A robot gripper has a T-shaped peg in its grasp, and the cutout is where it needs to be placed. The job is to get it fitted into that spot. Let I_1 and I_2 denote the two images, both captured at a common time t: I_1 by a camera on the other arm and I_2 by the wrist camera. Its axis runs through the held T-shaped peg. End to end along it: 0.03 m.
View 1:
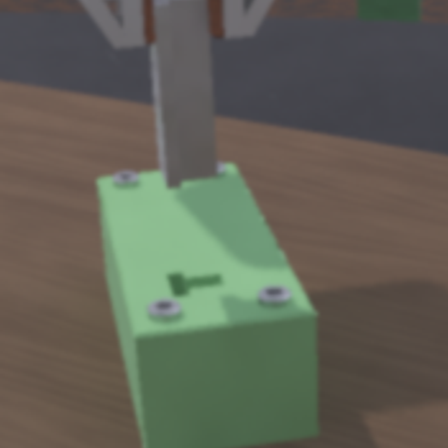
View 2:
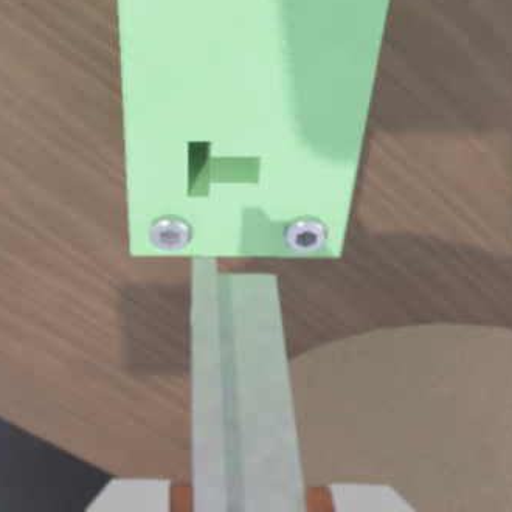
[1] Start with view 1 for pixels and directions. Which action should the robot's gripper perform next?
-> It's lined up and straight, so push it straight in.
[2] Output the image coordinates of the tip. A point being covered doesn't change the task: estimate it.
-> [189, 178]
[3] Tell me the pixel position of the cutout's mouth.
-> [196, 282]
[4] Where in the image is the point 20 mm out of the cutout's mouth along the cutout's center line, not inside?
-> [189, 171]
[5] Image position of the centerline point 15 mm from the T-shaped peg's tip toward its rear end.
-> [183, 89]
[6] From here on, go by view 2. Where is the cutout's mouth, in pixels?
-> [223, 170]
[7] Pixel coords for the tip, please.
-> [232, 284]
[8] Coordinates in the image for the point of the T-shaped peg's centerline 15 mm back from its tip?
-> [241, 411]
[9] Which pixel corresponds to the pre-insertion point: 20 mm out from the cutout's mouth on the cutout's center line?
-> [233, 290]
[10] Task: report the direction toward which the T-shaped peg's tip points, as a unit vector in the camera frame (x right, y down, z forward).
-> [0.05, -0.59, 0.80]
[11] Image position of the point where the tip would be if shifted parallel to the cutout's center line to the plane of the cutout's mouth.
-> [223, 171]
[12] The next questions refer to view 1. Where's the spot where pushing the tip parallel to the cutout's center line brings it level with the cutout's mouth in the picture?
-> [196, 282]
